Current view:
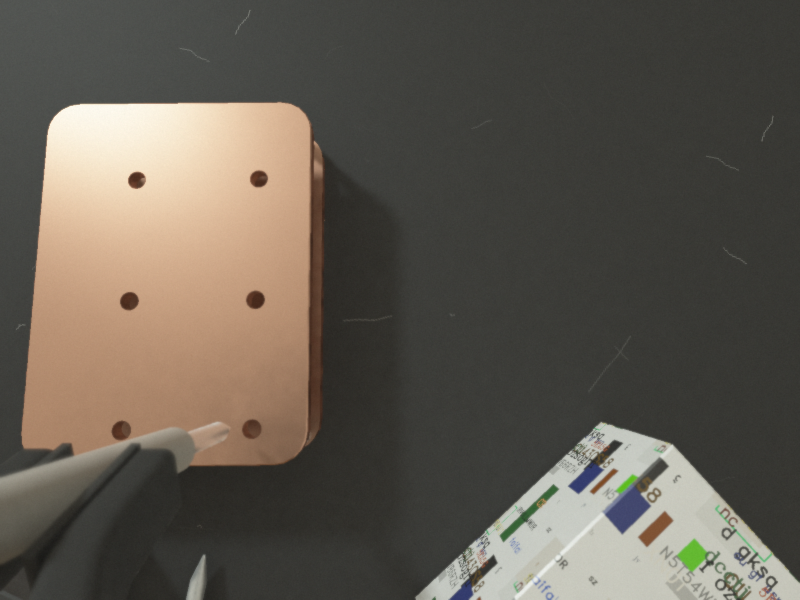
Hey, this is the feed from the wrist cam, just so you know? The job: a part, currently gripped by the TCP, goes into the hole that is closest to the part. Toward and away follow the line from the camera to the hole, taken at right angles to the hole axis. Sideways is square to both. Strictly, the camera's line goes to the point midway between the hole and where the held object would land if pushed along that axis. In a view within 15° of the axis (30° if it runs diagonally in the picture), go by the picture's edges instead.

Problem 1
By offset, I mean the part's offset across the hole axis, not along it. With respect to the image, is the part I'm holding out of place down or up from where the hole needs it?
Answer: up
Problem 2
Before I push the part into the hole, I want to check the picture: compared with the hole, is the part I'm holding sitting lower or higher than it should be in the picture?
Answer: higher
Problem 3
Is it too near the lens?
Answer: No
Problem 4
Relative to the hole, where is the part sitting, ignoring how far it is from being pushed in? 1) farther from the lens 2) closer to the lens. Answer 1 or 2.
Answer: 1
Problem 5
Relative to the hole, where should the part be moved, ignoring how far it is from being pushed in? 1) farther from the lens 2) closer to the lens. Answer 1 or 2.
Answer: 2
